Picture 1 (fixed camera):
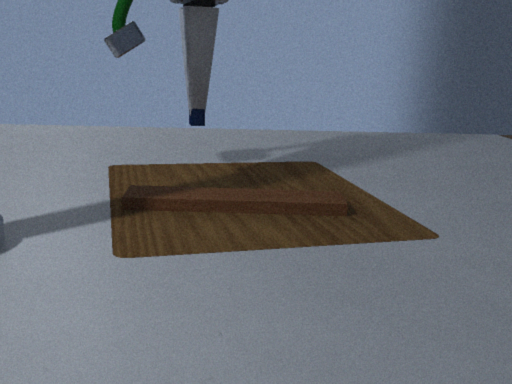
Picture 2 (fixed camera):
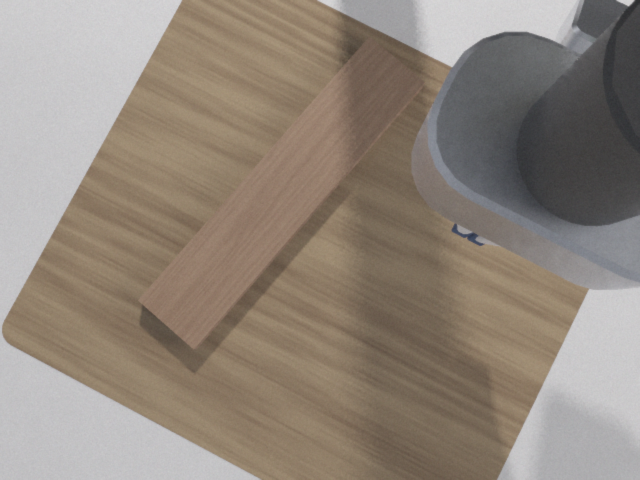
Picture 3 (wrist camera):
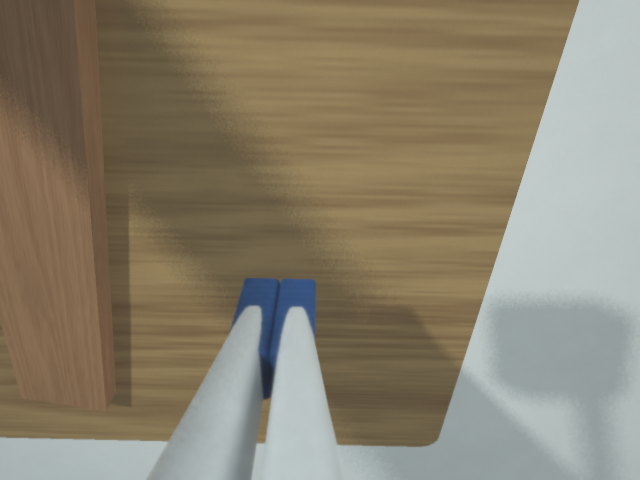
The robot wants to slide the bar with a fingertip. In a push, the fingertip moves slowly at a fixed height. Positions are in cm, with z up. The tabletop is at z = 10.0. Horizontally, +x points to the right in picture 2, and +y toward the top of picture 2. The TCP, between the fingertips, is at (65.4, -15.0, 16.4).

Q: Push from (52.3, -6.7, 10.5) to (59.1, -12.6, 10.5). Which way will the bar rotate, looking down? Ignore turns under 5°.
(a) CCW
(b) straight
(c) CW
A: c
